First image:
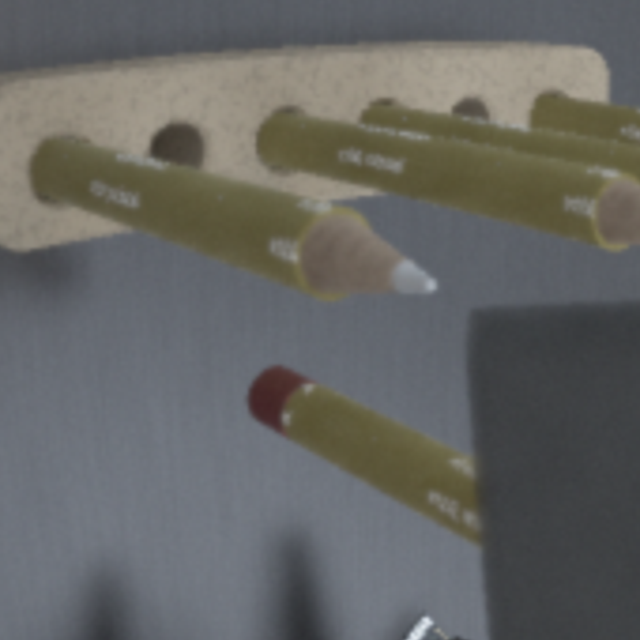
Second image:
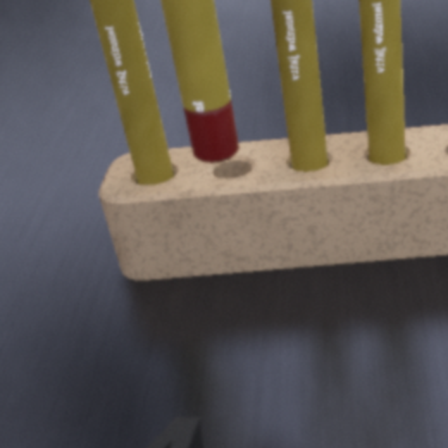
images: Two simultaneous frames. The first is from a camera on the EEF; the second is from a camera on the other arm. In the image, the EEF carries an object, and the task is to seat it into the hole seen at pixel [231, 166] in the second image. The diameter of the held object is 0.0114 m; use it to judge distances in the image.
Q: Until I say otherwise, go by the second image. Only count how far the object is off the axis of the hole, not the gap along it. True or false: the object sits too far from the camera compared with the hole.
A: False
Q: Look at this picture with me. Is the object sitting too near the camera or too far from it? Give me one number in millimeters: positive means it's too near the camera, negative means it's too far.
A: +43 mm
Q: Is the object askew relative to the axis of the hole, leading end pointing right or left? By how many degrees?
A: 0°
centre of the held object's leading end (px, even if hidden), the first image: (271, 394)
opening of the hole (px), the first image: (179, 153)
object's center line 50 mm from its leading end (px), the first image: (432, 479)
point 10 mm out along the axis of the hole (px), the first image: (202, 158)
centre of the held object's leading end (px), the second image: (216, 153)
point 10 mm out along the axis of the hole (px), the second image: (226, 137)
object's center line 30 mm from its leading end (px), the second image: (194, 34)
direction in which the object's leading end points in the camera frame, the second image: [0.07, 0.81, 0.58]
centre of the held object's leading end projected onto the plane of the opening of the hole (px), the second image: (234, 244)
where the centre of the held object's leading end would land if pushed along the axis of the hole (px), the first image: (205, 359)
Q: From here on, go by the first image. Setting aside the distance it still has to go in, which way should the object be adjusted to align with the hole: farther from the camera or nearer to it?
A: Nearer
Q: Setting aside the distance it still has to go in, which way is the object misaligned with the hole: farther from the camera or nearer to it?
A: Farther
